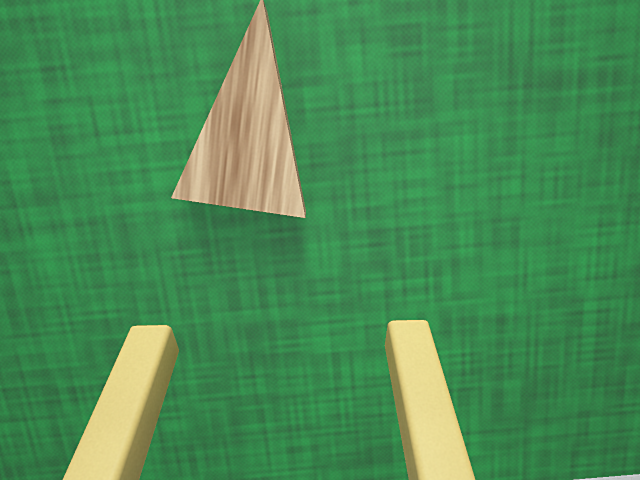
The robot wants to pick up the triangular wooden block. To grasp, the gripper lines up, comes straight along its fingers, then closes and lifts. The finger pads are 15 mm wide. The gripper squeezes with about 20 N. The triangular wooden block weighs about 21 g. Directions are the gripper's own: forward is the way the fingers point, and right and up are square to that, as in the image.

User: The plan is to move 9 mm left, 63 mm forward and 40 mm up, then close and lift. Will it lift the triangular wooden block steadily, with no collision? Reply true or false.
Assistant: true

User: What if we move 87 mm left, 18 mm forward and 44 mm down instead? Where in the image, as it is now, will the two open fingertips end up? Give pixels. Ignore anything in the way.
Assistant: [9, 374] and [173, 370]

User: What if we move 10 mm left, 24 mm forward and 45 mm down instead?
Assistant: [190, 359] and [347, 356]
